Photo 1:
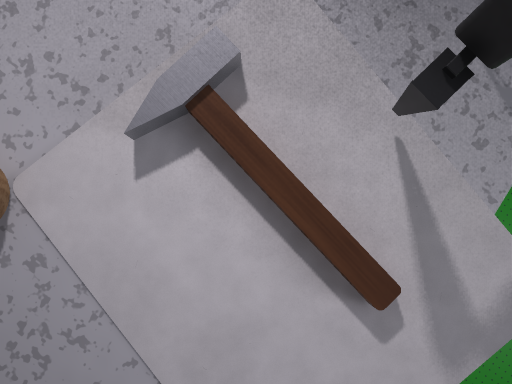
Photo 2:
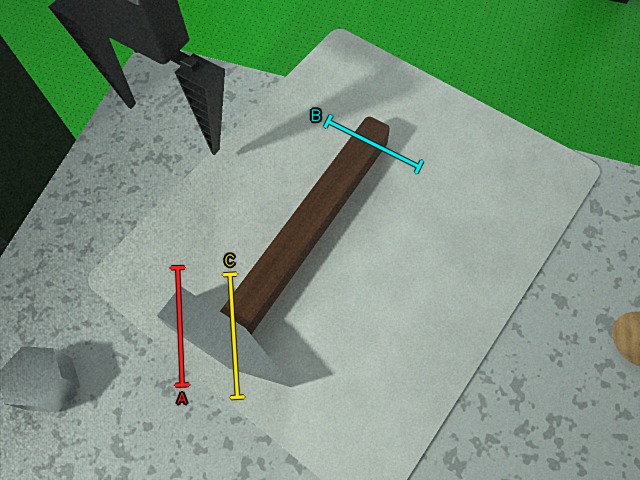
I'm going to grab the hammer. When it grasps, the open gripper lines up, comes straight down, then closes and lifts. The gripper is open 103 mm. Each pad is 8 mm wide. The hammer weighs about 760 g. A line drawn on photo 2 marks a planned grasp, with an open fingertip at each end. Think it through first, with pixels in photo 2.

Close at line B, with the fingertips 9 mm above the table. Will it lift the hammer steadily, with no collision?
Open fingertips: (328, 121) and (419, 166)
Way in: clear.
The fingers overlap it by 14 mm from their tips.
Width at the pads: 27 mm
Once gripped, the pads press on it head-on.
Weight: about 760 g
Center of mass: (230, 321), 220 mm horizontally from the middle of where it's gripped
That's more twist than the pads can resist.
Answer: No.
